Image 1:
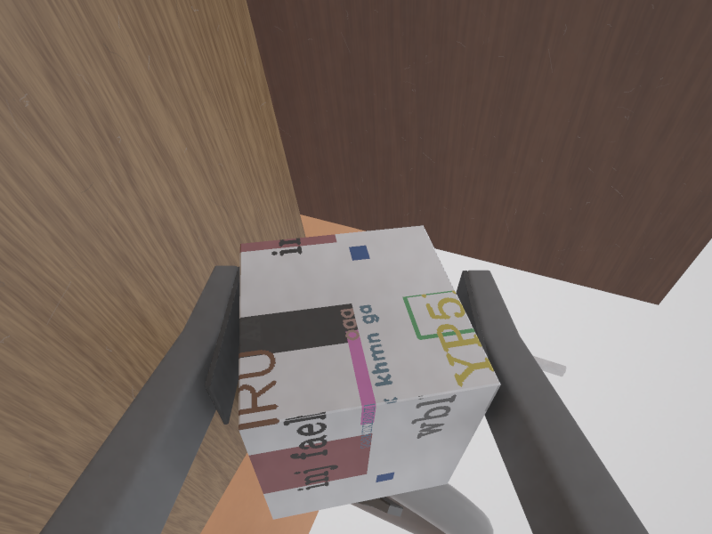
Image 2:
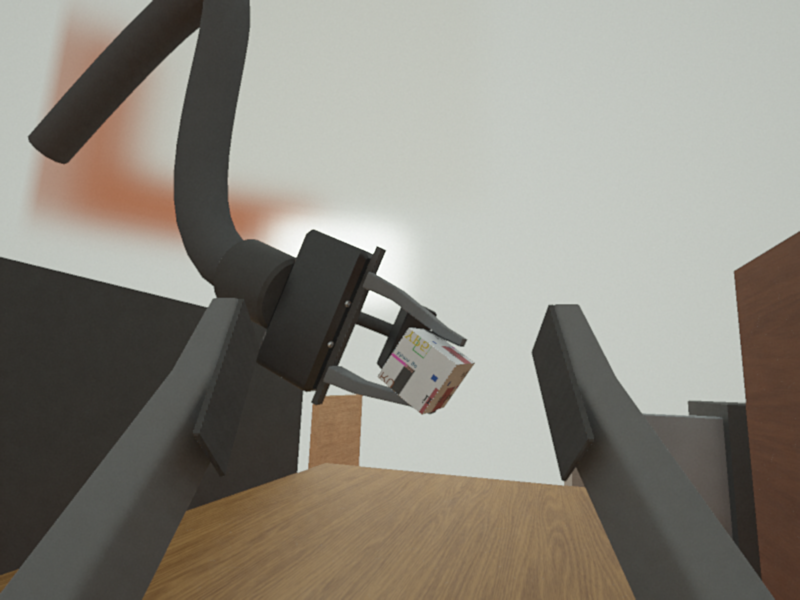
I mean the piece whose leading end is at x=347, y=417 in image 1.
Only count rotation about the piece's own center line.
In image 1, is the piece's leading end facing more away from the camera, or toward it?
away

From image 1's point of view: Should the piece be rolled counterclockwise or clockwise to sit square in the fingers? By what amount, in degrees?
clockwise, 11°

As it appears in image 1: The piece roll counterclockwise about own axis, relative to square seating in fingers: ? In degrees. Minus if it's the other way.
11

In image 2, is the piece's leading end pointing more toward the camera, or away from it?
toward

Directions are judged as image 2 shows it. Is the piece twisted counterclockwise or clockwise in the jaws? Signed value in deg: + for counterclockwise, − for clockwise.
-11
